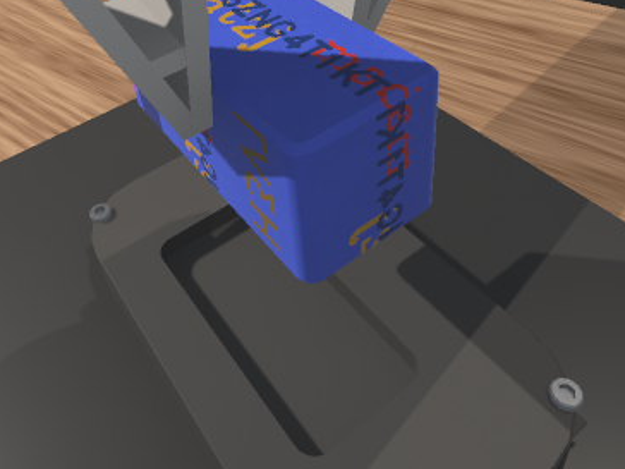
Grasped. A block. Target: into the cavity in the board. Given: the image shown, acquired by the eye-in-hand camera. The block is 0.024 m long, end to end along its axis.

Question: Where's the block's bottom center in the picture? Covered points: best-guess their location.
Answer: (266, 147)
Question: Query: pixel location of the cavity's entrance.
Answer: (275, 301)
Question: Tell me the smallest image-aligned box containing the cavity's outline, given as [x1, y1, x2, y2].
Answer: [154, 190, 428, 467]
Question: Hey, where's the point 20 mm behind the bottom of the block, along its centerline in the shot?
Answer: (252, 44)
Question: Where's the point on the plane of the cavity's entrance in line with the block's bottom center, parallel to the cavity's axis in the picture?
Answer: (286, 294)
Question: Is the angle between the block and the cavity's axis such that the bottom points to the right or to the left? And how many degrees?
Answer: 0°
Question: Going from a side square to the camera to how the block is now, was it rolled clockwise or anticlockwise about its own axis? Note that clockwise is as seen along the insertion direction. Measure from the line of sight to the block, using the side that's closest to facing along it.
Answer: anticlockwise
